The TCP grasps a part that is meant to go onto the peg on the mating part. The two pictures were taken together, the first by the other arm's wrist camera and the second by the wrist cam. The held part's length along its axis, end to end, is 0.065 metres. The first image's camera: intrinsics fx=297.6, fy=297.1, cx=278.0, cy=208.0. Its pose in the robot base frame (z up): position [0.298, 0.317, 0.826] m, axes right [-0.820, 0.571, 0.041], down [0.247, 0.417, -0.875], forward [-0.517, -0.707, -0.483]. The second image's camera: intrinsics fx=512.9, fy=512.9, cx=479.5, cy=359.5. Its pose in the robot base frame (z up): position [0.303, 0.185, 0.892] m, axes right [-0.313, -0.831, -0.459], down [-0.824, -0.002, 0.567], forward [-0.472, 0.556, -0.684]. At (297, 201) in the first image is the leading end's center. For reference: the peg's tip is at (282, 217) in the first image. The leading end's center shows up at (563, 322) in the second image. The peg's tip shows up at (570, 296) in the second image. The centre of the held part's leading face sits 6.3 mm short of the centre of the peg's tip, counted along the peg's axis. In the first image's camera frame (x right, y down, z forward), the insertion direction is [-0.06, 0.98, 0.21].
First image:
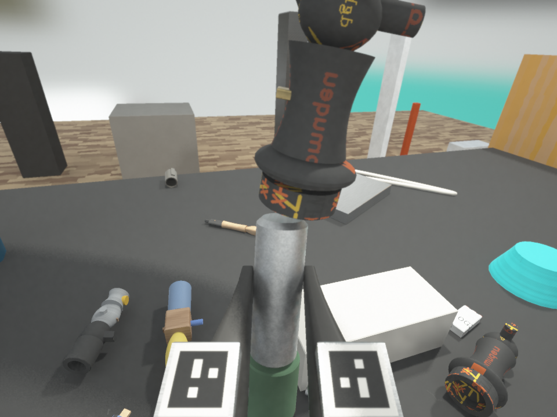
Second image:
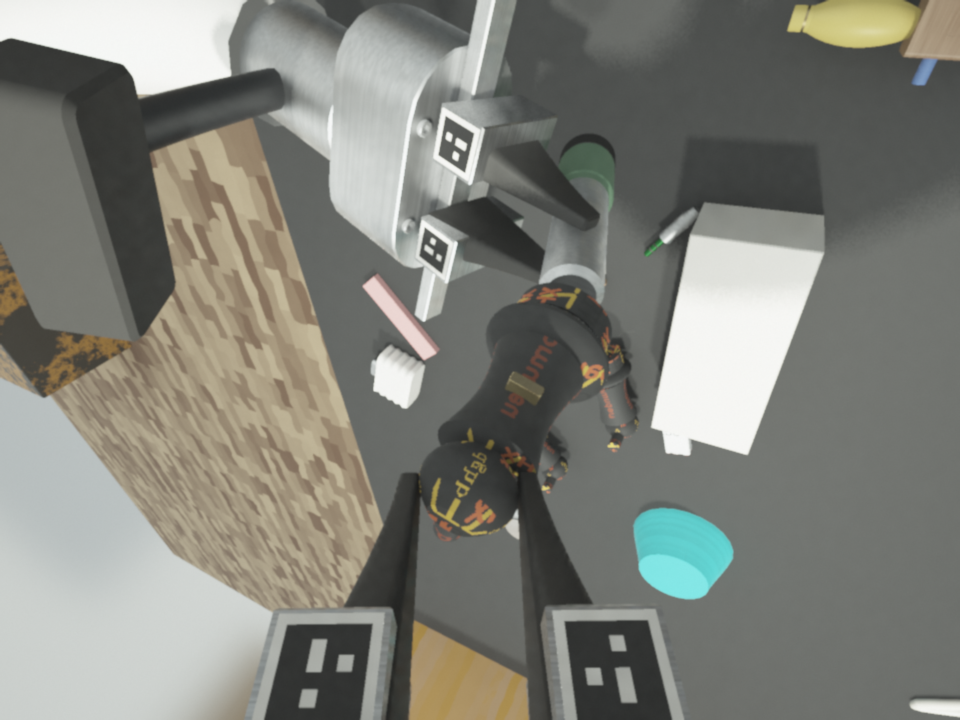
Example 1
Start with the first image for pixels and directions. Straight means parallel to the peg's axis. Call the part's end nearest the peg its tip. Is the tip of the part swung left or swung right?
It's swung left.
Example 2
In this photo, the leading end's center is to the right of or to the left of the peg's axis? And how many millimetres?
Right, 4.7 mm
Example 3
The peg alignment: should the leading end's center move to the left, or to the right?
Left
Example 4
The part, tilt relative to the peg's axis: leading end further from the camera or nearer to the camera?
Further
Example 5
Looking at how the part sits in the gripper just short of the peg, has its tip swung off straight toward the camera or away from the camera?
Its tip has swung 14.3° away from the camera.
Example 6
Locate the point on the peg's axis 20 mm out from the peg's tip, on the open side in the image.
(286, 161)
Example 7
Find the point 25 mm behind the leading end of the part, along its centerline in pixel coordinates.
(312, 131)
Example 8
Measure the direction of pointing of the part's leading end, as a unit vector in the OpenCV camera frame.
[-0.17, 0.88, 0.45]
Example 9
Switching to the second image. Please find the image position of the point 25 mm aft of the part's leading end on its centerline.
(527, 385)
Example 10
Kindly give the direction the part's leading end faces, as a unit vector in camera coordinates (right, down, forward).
[0.46, -0.67, 0.59]
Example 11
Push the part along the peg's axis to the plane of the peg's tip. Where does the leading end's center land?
(565, 308)
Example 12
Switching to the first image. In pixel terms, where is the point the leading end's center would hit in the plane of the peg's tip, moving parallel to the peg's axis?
(295, 218)
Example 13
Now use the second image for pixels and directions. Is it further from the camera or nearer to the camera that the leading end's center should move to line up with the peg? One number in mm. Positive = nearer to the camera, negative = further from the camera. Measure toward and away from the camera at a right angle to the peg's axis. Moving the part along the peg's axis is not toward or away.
4.7
